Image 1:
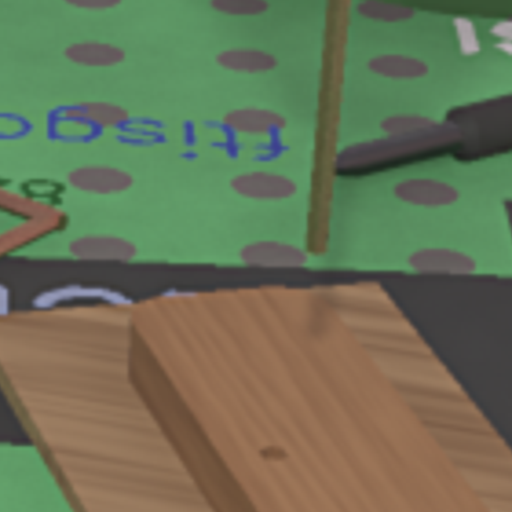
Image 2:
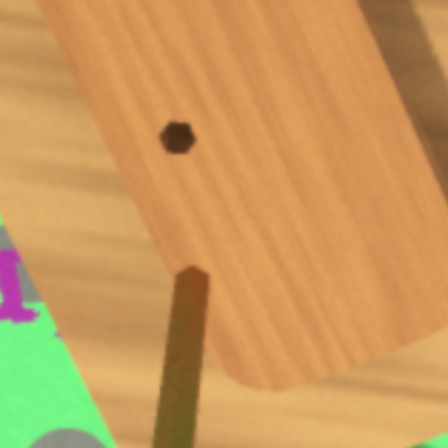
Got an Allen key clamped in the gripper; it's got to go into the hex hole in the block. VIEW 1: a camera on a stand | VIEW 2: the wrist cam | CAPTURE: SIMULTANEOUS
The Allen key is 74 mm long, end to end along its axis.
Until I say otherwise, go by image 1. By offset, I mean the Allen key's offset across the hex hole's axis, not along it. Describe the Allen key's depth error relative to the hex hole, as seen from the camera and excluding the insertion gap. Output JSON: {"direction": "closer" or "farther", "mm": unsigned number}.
{"direction": "closer", "mm": 1}
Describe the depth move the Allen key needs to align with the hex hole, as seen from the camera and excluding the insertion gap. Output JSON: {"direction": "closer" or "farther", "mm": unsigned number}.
{"direction": "farther", "mm": 1}
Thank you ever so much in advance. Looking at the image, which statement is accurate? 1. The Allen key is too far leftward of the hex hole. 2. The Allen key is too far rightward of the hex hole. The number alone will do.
2
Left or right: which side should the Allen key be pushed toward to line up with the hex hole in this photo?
left
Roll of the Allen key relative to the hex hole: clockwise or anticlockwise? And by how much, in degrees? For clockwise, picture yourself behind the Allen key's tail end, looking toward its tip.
Clockwise, 24 degrees
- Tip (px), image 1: (315, 250)
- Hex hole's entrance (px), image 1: (273, 453)
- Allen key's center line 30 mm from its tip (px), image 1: (334, 51)
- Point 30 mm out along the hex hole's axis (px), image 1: (289, 267)
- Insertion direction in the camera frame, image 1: [-0.05, 0.85, 0.53]
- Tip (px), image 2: (192, 281)
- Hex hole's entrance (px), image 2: (177, 138)
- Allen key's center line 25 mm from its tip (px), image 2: (176, 424)
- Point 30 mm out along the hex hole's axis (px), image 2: (157, 256)
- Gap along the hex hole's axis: 33 mm
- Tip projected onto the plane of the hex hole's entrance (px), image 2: (209, 145)
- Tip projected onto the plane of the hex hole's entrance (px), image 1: (297, 458)
